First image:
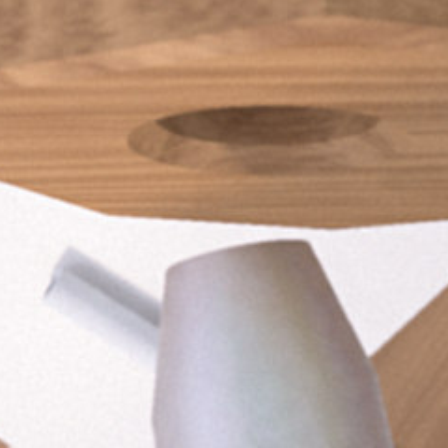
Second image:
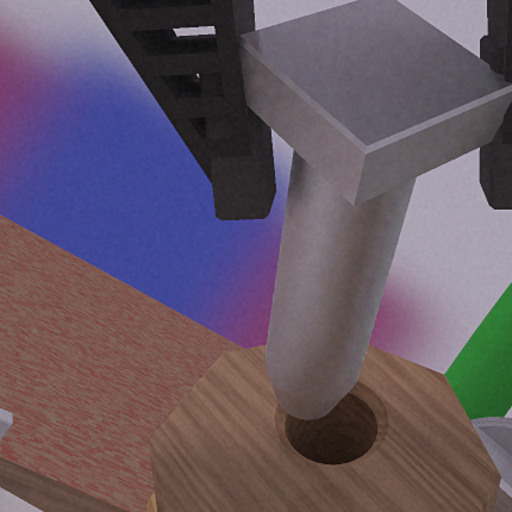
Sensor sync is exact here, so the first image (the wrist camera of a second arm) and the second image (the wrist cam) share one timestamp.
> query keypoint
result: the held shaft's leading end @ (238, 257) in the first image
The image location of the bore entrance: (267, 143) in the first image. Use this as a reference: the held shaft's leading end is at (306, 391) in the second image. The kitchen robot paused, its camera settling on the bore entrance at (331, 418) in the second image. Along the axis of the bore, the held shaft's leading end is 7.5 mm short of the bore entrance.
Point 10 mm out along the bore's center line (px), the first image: (269, 285)
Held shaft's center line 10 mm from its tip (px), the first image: (265, 401)
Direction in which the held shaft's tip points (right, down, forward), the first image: [-0.18, -0.89, 0.42]
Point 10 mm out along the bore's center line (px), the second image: (332, 380)
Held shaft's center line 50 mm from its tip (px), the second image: (350, 182)
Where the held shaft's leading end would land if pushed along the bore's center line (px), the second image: (306, 420)
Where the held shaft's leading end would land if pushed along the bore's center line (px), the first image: (237, 156)
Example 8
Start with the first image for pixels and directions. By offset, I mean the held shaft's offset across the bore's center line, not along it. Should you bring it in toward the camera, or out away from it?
In toward the camera
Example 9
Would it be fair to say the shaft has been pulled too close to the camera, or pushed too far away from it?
pushed
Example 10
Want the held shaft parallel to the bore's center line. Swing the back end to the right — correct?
No
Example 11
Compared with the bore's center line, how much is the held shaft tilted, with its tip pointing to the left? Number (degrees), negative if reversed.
10.8
